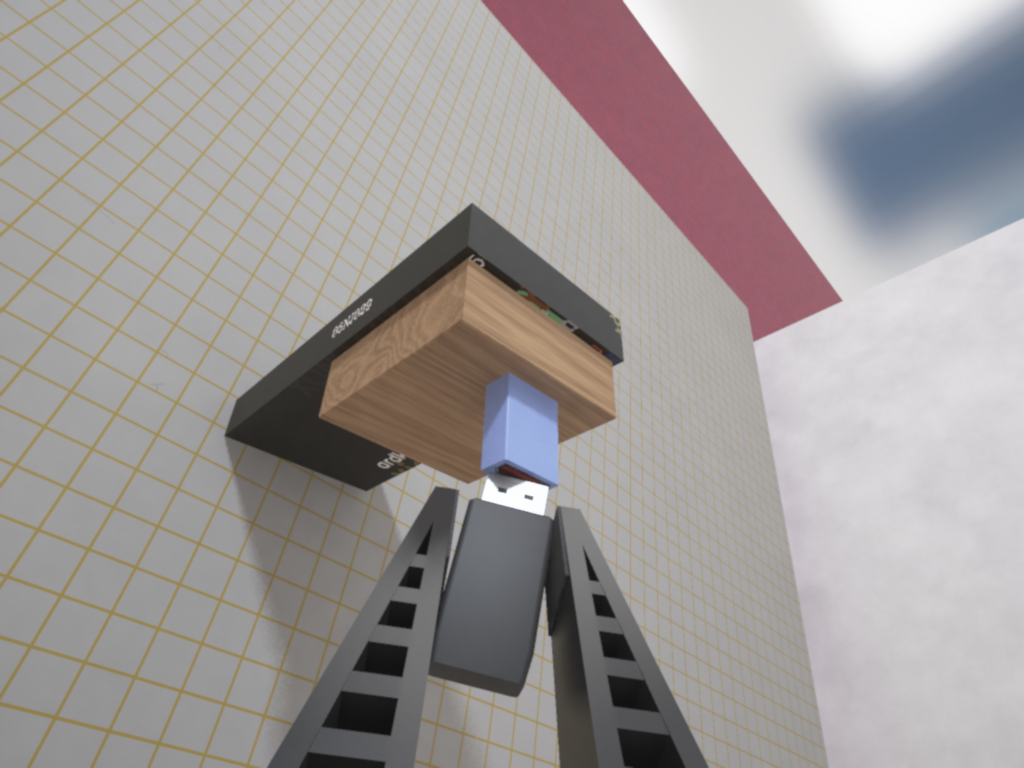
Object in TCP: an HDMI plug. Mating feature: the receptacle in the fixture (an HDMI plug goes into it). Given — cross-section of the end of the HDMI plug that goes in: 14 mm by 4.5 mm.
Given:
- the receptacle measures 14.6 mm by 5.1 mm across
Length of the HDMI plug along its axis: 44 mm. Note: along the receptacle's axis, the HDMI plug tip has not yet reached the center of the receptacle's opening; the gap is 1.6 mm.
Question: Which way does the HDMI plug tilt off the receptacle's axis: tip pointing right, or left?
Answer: right

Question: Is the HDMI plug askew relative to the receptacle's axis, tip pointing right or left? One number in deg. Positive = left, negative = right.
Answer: -9

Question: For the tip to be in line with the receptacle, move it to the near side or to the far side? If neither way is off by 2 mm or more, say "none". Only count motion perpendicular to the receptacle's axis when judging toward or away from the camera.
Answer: none

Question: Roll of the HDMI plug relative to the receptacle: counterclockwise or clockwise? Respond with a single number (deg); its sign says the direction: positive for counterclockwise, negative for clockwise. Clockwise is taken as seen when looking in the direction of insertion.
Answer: 36

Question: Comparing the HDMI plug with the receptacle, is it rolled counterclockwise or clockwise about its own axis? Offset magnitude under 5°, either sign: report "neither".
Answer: counterclockwise

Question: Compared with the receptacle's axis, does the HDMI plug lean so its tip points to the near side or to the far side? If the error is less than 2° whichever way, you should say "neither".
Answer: far side

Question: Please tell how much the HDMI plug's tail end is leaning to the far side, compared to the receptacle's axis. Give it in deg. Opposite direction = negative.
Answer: -9

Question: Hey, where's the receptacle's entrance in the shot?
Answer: (520, 478)

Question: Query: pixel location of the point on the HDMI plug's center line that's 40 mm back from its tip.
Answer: (479, 655)

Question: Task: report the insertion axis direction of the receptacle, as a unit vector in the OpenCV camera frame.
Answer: [0.03, -0.82, 0.57]

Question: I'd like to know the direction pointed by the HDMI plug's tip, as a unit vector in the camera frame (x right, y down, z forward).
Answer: [0.18, -0.71, 0.68]

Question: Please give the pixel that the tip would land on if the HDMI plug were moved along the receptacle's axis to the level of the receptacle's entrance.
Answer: (517, 477)
